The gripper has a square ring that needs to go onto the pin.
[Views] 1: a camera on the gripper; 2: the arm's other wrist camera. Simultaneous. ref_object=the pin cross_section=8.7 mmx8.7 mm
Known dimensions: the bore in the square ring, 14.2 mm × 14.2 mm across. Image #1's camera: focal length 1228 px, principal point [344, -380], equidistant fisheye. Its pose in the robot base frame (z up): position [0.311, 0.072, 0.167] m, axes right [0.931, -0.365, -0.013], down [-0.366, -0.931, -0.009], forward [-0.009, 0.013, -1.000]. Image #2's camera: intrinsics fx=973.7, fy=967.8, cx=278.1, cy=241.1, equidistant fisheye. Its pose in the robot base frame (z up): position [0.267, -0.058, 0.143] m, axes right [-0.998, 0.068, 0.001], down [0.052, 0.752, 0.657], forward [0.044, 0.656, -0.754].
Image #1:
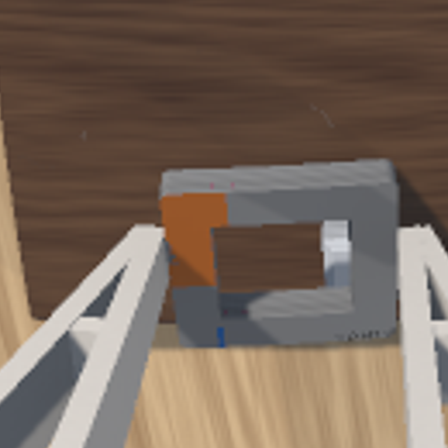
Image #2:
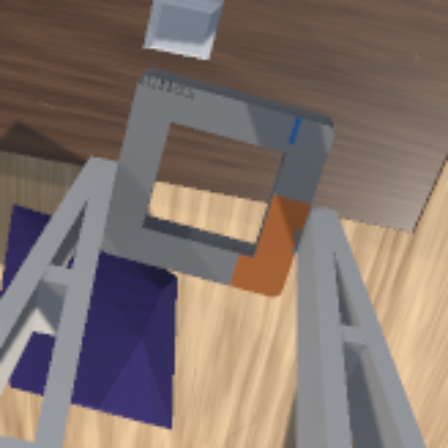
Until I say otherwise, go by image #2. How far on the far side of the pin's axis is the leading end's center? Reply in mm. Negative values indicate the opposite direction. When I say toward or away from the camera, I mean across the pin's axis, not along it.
12.6
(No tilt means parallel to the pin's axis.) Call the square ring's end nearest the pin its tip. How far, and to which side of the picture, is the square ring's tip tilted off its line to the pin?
3° to the right
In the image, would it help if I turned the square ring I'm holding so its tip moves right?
No
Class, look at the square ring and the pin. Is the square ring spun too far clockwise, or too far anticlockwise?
clockwise
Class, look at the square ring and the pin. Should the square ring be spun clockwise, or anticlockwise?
anticlockwise
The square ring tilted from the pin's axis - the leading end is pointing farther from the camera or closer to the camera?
Farther
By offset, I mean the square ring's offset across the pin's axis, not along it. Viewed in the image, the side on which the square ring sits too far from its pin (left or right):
Right
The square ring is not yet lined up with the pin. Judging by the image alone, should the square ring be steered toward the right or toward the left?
Toward the left
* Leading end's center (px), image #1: [282, 245]
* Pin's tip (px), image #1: [360, 272]
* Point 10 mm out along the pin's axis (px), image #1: [360, 315]
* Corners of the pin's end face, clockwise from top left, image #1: [332, 251], [385, 249], [388, 293], [335, 295]
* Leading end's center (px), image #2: [215, 179]
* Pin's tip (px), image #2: [181, 29]
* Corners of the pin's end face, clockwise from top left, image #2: [162, 3], [211, 13], [200, 55], [153, 45]
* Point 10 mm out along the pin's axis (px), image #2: [175, 69]
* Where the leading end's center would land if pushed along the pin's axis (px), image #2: [220, 116]
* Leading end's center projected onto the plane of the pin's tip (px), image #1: [289, 189]
